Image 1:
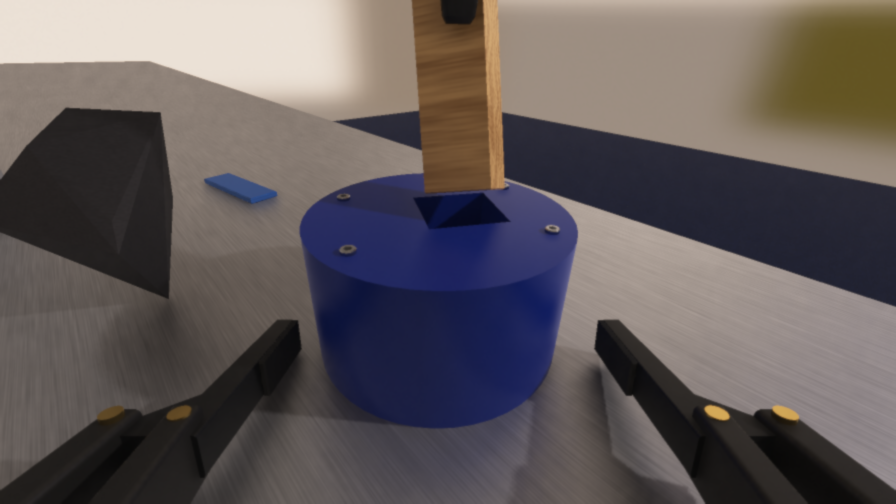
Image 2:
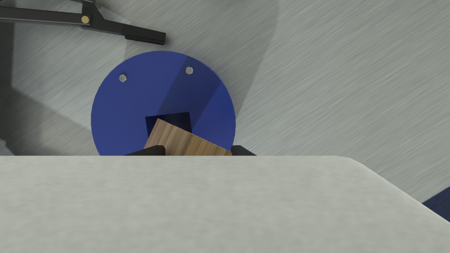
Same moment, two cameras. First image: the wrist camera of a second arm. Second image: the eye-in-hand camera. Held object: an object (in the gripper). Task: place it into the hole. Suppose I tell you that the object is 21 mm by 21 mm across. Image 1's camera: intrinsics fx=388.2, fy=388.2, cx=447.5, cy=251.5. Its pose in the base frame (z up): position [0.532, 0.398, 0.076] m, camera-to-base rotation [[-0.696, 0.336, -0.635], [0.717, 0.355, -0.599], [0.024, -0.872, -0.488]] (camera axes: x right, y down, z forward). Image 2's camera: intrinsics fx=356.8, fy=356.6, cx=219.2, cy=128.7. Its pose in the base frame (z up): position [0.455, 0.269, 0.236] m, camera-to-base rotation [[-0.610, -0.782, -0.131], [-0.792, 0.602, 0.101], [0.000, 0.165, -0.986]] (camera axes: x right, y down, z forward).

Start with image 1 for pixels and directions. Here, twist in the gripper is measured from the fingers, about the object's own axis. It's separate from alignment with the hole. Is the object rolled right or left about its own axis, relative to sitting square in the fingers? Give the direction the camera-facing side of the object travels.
Left
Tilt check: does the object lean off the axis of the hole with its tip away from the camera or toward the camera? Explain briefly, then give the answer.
If it were straight, the object would be seen about 70° from end-on
It's seen about 90° from end-on
Its back end leans 90 - 70 = 20° away from the camera, so its tip points toward the camera
Answer: Toward
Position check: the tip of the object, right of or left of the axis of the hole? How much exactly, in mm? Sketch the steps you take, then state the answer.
Tip at (466, 191), hole at (458, 208)
Gap along the axis ≈ 6.7 mm
Pushed straight in, it lands at (465, 210)
Its miss has a component of 6.9 px right
Scale that way ≈ 2.97 px/mm
Offset = 6.9 / 2.97 = 2.3 mm
Answer: Right, 2.3 mm
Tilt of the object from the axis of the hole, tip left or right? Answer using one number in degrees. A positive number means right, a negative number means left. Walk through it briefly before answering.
Tip at (466, 191)
50 mm back along its center line: (458, 27)
If it were straight, that would be at (475, 11)
The difference has a component of 17.5 px left
At about 3.5 px/mm, that's 17.5 / 3.5 = 5.0 mm
Its back end leans asin(5.0 / 50) = 6° that way, so its tip points right
Answer: 6
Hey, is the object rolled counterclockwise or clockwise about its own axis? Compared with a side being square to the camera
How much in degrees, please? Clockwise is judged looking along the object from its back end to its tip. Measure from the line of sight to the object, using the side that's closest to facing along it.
Clockwise, 16 degrees
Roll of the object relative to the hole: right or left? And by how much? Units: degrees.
Left, 33 degrees
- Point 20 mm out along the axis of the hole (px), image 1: (461, 149)
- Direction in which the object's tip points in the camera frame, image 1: [0.06, 0.99, 0.15]
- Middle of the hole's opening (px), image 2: (170, 136)
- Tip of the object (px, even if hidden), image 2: (166, 141)
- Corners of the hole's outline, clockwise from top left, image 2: (145, 116), (189, 111), (194, 154), (151, 159)
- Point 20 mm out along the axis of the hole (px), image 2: (165, 142)
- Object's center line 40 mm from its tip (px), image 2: (184, 154)
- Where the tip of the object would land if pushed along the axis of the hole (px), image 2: (167, 139)
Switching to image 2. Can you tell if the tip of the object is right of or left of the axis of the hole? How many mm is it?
Left, 1.4 mm
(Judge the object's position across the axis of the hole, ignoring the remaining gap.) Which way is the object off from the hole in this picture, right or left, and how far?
Left, 1.4 mm
